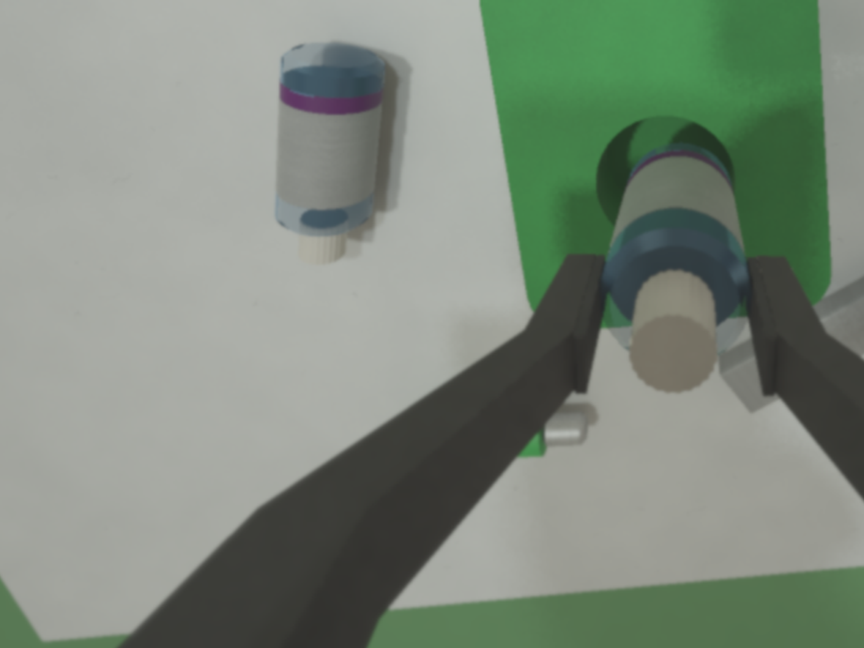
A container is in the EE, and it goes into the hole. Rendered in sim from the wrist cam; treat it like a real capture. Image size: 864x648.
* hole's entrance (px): [665, 183]
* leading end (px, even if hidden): [679, 190]
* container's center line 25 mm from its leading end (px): [677, 237]
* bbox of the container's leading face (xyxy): [636, 148, 722, 230]
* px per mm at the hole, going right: 4.2
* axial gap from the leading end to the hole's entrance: 0.0036 m
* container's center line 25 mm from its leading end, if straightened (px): [679, 237]
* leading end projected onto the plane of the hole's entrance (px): [679, 184]

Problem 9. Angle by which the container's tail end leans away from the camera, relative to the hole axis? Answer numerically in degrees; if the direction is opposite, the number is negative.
0

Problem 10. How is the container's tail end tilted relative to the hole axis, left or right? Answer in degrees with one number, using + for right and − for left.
-1
